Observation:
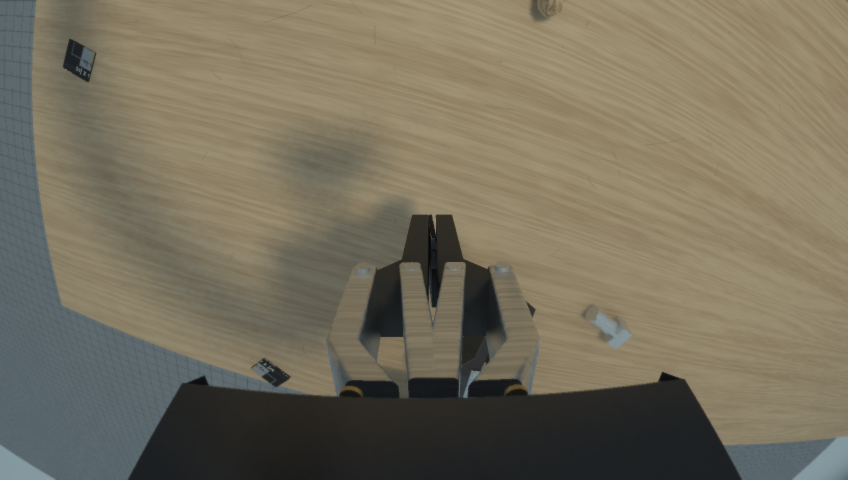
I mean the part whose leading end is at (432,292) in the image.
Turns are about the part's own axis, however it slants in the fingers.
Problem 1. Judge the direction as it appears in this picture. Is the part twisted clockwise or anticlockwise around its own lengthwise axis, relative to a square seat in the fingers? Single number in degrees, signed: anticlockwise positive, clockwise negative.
4

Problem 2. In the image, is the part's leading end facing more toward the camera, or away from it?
Away
